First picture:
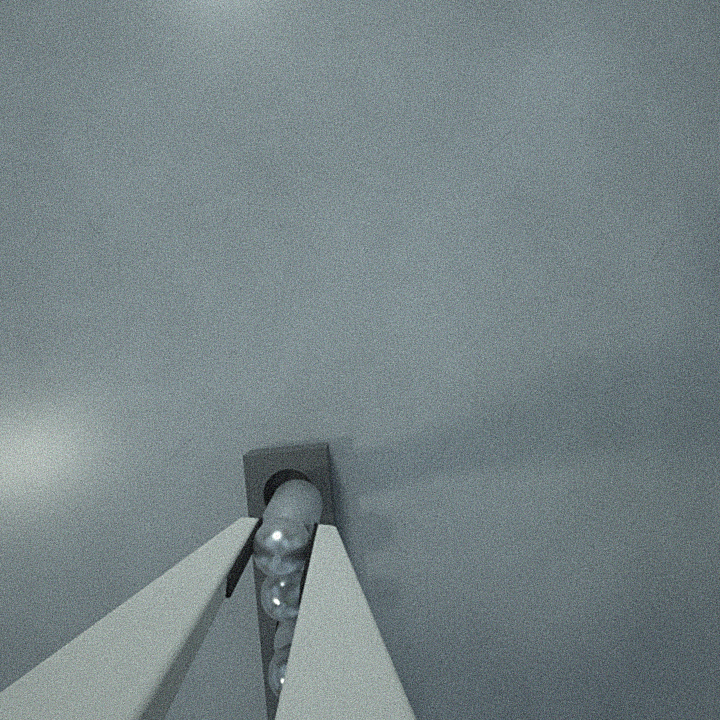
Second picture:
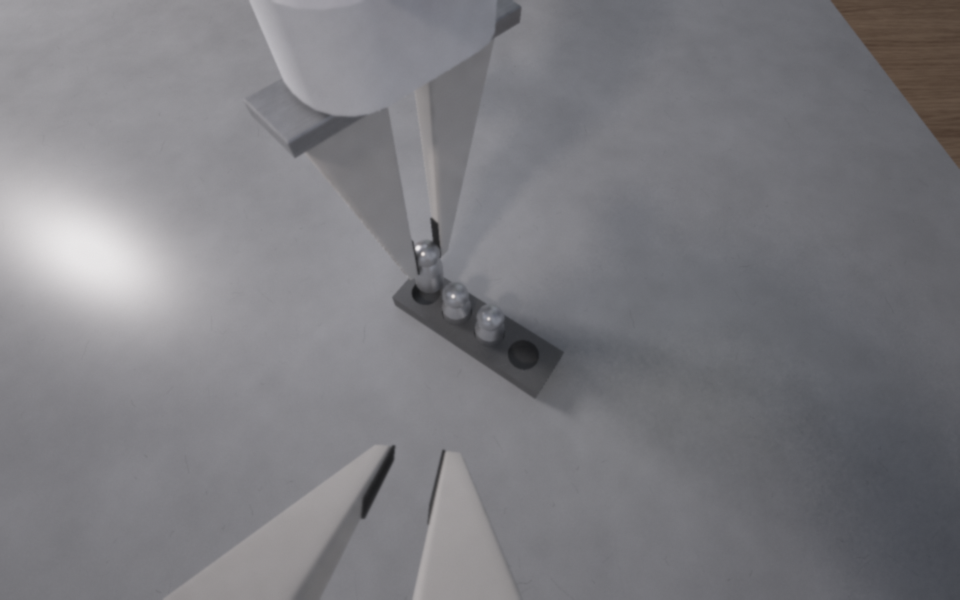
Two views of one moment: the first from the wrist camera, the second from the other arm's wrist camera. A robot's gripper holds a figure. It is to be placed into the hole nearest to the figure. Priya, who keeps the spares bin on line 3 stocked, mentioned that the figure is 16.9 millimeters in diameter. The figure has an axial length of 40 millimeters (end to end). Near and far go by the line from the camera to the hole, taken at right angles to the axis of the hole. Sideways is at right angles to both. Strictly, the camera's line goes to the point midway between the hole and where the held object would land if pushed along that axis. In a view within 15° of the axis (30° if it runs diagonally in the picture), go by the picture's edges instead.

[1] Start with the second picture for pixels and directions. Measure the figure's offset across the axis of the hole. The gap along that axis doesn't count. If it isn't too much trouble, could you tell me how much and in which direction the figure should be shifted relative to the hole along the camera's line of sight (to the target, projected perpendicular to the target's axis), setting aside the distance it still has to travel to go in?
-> 1.9 mm toward the camera
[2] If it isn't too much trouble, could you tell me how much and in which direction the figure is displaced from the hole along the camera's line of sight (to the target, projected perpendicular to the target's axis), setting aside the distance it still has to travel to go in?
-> 1.9 mm away from the camera
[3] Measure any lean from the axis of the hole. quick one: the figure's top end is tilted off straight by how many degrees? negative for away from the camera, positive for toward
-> +2°
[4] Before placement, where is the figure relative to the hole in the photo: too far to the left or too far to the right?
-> It's too far to the right.
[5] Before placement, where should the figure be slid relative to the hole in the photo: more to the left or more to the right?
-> It should be slid more to the left.
